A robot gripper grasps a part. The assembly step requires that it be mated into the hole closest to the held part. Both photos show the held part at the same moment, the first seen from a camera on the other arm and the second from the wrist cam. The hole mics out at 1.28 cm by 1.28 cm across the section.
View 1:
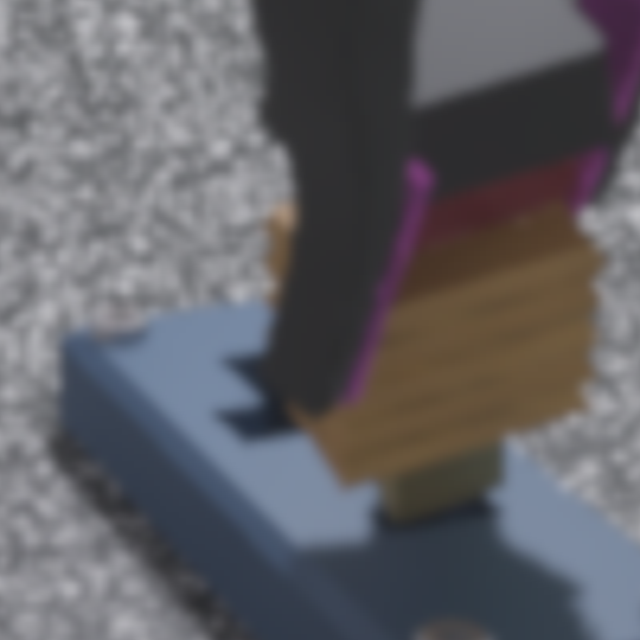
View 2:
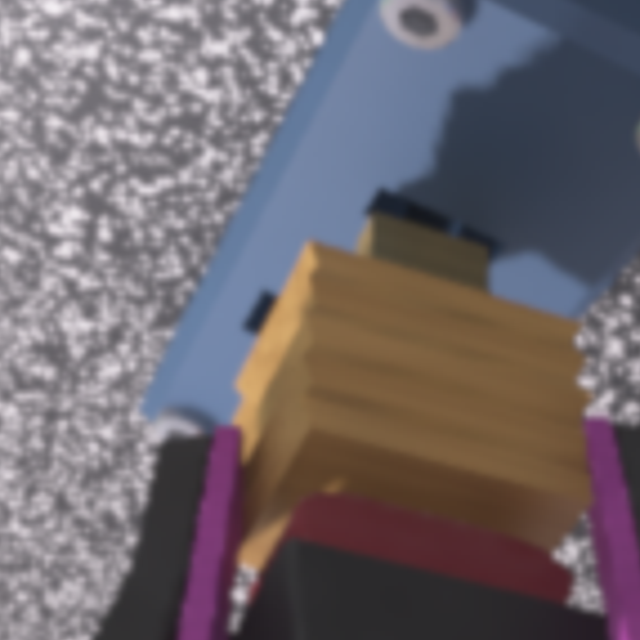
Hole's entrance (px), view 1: (417, 496)
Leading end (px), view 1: (423, 469)
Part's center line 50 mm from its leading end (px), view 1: (437, 49)
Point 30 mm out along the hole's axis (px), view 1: (437, 204)
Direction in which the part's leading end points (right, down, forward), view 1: [0.13, 0.66, 0.74]
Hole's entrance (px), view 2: (420, 250)
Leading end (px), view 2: (406, 270)
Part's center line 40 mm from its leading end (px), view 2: (412, 629)
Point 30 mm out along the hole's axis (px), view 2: (322, 529)
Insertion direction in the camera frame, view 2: [0.24, -0.75, 0.61]
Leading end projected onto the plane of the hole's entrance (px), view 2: (414, 247)
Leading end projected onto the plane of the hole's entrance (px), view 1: (422, 495)

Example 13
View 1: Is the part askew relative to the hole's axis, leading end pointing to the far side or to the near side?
Far side

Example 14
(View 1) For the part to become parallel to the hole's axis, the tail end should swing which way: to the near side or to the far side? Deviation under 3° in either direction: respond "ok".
Far side

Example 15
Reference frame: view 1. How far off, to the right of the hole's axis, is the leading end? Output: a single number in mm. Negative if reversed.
0

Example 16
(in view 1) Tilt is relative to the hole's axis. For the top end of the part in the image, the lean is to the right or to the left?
left

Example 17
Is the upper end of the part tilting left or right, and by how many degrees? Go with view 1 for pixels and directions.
Left, 2 degrees

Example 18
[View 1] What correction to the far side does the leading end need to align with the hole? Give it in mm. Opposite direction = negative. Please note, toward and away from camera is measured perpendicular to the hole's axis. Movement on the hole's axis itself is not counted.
0
